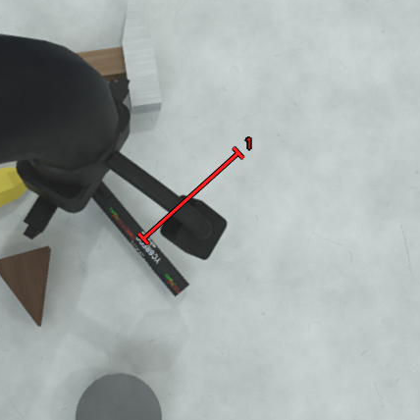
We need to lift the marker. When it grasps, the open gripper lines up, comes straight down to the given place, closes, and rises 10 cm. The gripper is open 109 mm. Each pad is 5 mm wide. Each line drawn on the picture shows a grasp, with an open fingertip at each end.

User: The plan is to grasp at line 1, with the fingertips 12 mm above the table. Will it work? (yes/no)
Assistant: no
